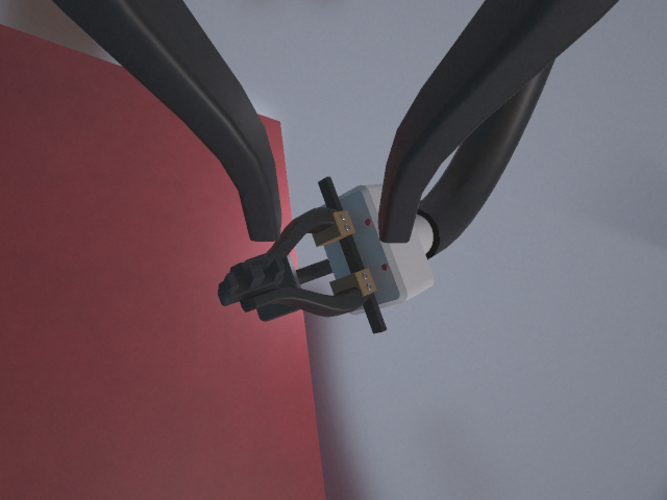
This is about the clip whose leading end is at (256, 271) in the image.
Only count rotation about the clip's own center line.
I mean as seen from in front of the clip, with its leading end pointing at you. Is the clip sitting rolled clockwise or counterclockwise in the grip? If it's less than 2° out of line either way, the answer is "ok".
ok
